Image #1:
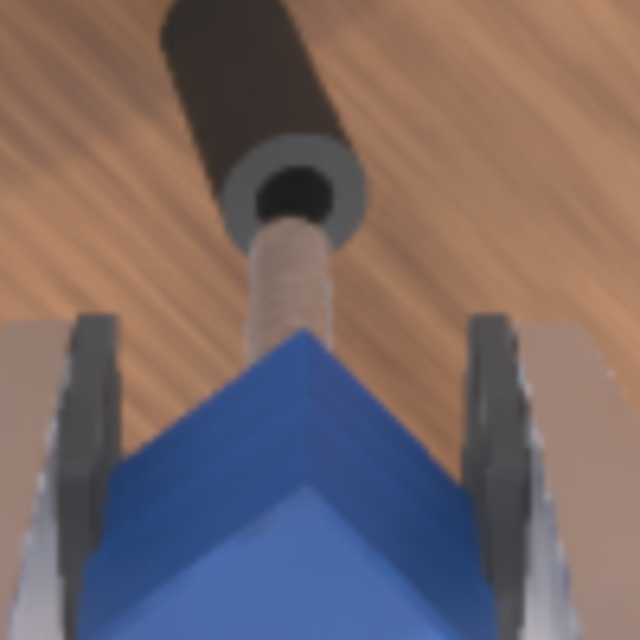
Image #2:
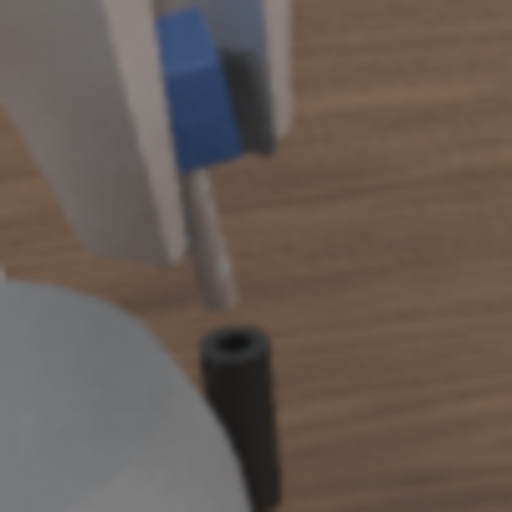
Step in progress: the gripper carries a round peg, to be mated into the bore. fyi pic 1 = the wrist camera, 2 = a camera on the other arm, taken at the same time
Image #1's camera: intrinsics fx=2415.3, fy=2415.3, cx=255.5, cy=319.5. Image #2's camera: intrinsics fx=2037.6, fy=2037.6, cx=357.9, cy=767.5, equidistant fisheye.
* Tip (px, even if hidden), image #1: x=290, y=247
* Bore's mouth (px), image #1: x=295, y=201
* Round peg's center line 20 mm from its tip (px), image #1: x=289, y=408
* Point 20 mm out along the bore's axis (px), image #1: x=357, y=353
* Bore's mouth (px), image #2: x=234, y=343
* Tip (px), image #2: x=220, y=305
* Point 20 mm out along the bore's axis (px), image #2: x=222, y=222
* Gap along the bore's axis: 7.1 mm
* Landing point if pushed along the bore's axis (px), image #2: x=224, y=348
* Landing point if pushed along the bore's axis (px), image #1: x=270, y=196

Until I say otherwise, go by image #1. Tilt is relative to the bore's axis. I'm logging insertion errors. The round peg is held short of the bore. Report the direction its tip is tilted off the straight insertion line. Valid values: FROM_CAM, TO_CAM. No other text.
FROM_CAM

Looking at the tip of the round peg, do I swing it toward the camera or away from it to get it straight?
Toward

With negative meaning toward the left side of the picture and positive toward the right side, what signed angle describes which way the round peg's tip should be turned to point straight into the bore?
-10°

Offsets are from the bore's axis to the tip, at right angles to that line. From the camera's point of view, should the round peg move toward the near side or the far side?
Toward the far side.

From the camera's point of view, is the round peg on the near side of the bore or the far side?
The near side.

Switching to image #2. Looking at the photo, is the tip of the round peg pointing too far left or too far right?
It's pointing too far right.

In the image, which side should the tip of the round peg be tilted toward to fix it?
Left
